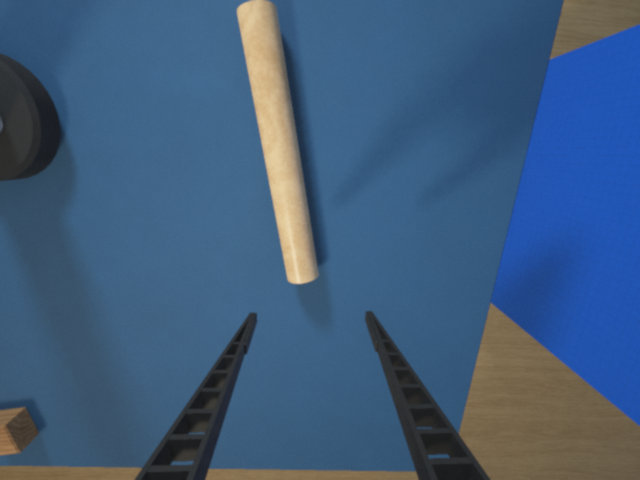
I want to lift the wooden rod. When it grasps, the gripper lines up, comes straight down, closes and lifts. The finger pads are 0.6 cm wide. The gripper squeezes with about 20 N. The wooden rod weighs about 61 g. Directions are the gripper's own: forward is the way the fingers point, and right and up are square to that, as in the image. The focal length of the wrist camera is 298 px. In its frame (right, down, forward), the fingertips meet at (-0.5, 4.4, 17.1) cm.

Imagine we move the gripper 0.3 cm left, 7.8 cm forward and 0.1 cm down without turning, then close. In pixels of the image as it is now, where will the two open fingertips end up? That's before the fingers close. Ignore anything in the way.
(269, 268) and (344, 268)

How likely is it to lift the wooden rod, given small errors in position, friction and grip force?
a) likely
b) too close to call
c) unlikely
b
